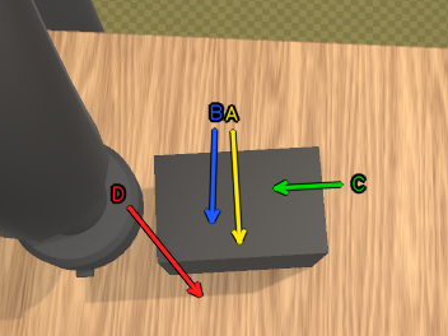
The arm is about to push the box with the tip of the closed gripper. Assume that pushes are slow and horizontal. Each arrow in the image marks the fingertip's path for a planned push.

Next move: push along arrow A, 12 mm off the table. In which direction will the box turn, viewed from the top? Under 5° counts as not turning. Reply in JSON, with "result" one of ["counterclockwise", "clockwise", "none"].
{"result": "none"}
